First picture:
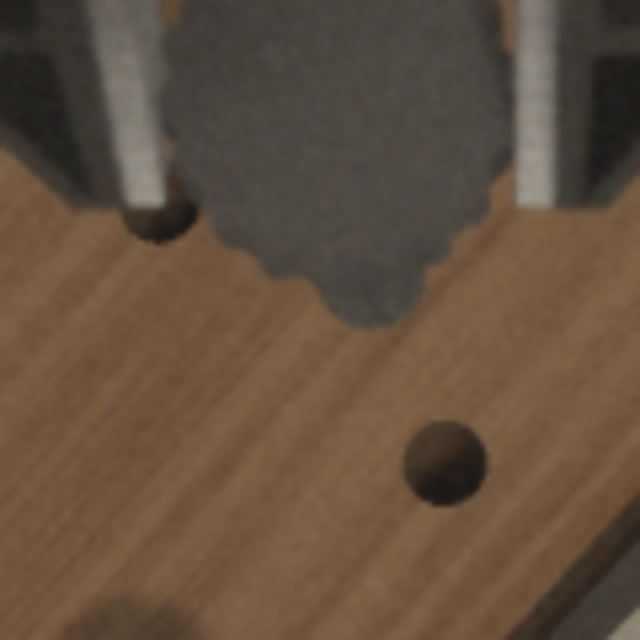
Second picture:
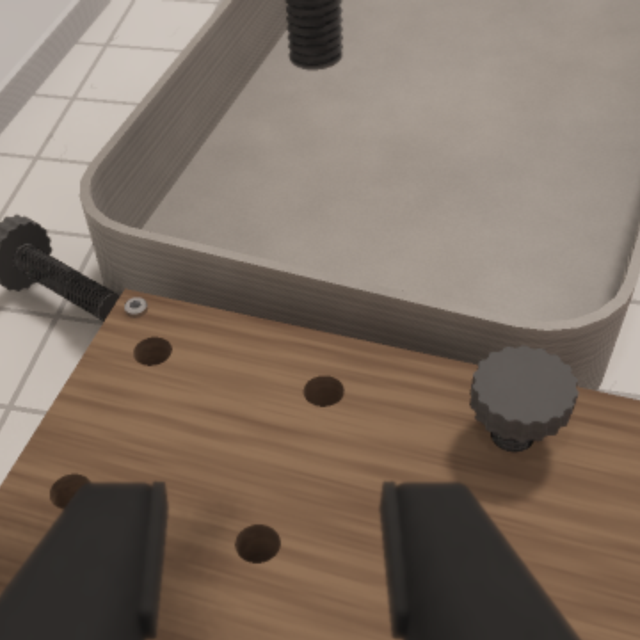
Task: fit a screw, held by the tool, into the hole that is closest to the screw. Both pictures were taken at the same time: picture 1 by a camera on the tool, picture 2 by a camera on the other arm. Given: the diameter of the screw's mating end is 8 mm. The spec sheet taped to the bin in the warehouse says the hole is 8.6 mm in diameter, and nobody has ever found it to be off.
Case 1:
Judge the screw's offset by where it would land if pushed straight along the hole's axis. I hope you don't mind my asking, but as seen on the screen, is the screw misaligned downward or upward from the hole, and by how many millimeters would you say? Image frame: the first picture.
Downward, 1.0 mm
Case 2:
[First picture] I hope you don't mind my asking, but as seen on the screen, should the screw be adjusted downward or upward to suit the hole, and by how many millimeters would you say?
Upward, 1.0 mm
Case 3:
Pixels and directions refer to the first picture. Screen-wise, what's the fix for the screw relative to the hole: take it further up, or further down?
Take it further up on the screen.
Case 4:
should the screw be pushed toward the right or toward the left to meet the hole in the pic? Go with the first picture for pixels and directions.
toward the left
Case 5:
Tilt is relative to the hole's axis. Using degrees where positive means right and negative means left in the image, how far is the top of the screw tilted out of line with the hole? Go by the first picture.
5°
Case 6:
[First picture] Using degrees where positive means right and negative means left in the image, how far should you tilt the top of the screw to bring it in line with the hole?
-5°
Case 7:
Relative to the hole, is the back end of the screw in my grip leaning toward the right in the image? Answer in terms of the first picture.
Yes
